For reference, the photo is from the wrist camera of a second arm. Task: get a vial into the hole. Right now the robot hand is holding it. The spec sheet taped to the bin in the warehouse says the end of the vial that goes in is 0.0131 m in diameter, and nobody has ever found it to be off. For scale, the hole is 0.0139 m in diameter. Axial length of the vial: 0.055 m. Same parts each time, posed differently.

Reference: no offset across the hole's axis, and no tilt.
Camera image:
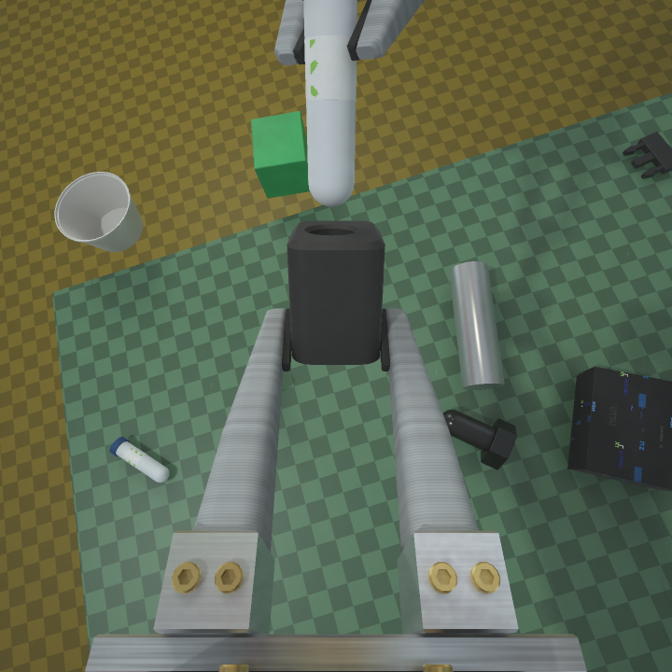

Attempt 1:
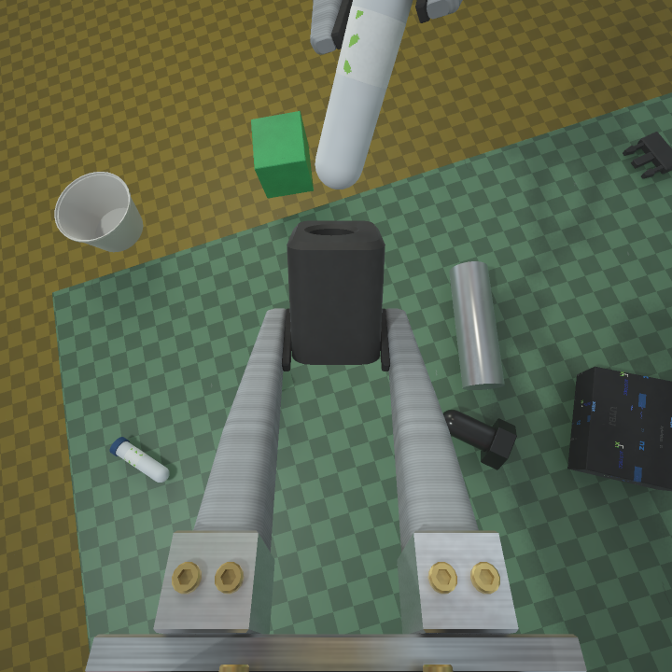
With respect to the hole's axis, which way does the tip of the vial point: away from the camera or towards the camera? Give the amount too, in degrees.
Away, 8 deg
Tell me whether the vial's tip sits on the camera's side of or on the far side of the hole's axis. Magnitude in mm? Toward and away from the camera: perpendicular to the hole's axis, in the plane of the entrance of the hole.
Camera's side, 2.5 mm
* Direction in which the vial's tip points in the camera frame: [-0.27, 0.80, 0.53]

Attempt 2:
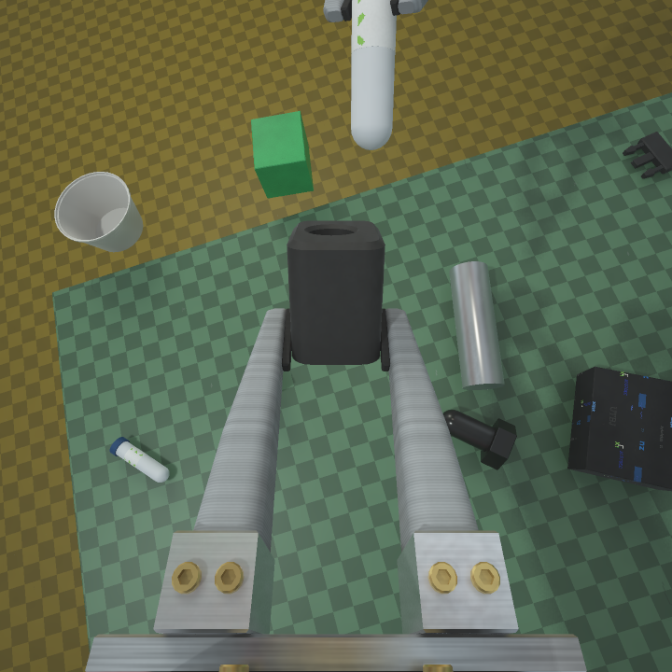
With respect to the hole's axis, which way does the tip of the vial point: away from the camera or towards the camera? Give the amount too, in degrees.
Towards, 8 deg
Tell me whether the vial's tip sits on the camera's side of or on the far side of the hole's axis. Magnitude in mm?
Far side, 21.9 mm
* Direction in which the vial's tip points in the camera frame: [0.00, 0.95, 0.30]

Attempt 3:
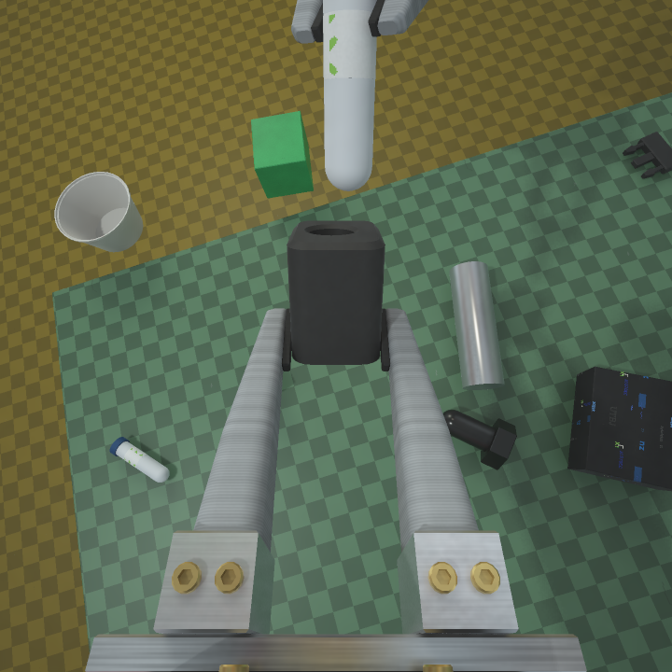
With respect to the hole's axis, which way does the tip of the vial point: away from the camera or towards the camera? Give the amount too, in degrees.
0 deg
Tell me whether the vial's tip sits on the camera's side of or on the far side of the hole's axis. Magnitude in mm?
Camera's side, 2.0 mm
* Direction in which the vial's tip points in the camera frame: [0.00, 0.90, 0.43]

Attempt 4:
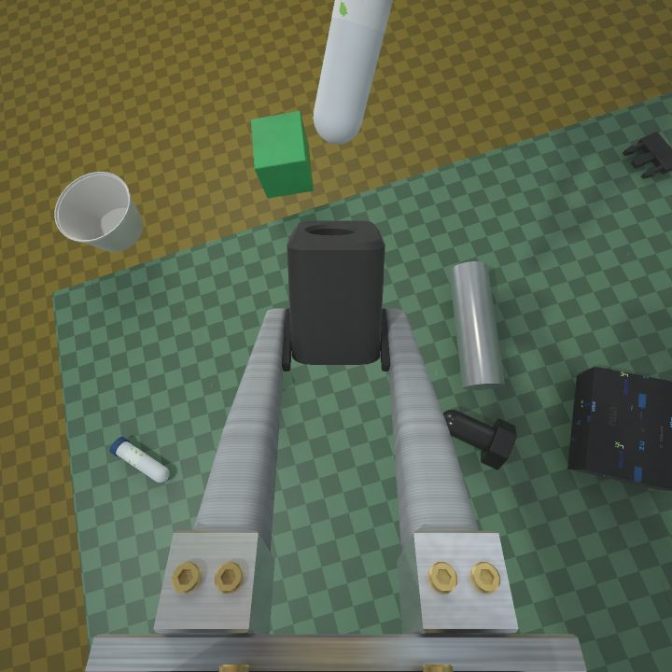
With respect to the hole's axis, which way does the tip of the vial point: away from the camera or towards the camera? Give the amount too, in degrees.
Away, 8 deg
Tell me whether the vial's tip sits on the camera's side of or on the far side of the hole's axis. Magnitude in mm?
Camera's side, 0.3 mm
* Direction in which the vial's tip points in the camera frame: [-0.24, 0.81, 0.53]

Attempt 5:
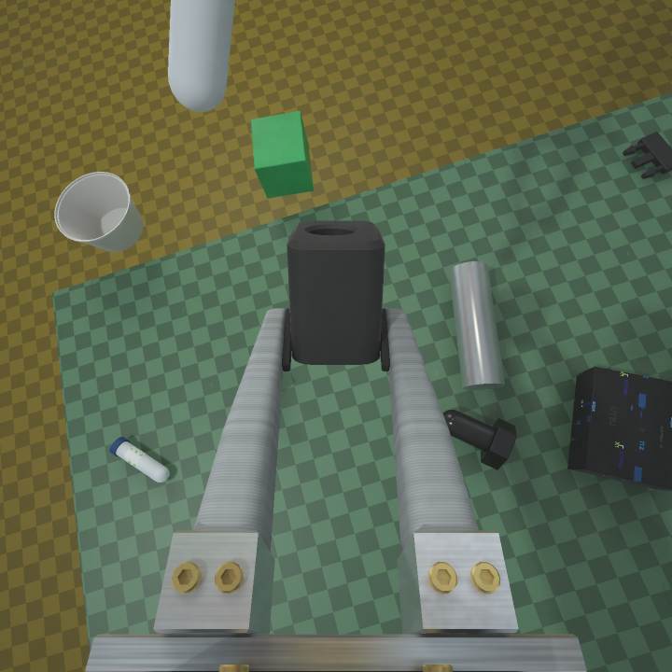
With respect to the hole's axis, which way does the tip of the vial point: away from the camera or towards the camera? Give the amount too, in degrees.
Away, 10 deg
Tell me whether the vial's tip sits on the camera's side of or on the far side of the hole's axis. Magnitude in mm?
Camera's side, 6.2 mm
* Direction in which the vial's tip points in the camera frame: [-0.25, 0.81, 0.54]

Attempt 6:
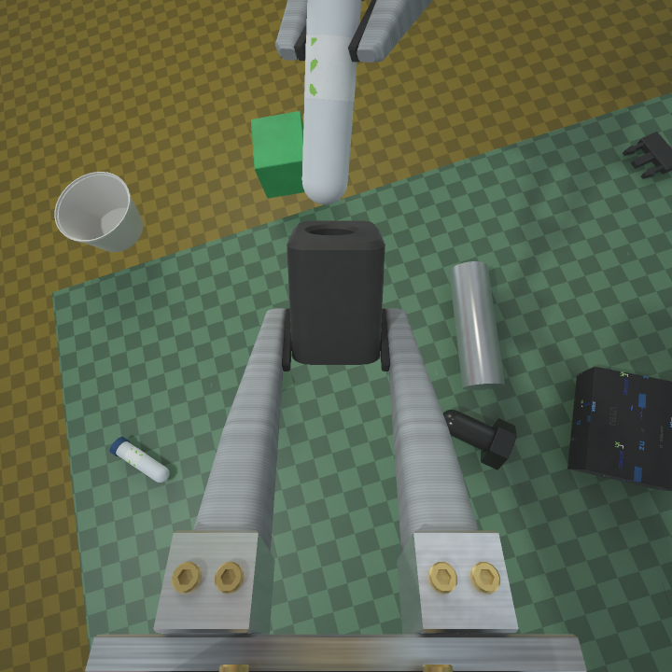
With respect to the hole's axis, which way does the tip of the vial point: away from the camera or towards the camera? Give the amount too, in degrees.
Away, 2 deg
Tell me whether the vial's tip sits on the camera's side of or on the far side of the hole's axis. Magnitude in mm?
Far side, 1.5 mm
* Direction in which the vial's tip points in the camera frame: [-0.07, 0.89, 0.46]

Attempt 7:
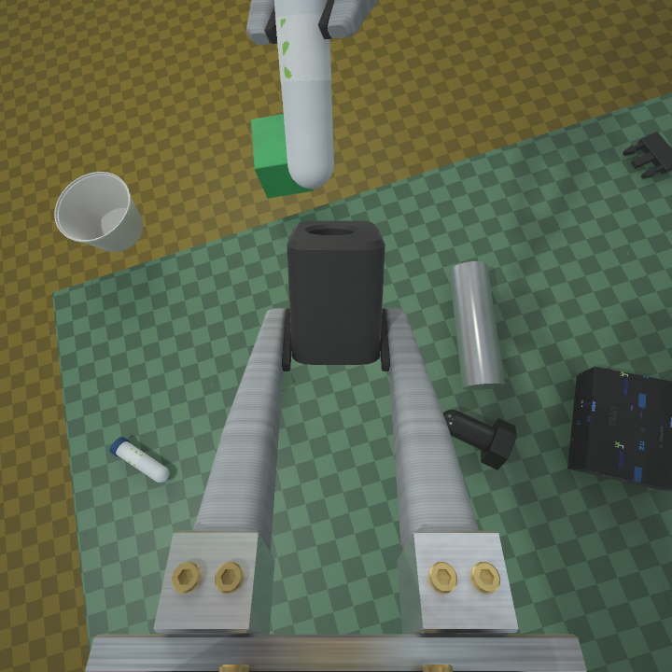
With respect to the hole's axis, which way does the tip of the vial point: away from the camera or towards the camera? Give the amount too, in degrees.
Away, 5 deg
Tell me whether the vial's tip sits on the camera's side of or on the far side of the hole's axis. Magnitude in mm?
Far side, 3.0 mm
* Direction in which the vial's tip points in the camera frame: [0.03, 0.86, 0.50]
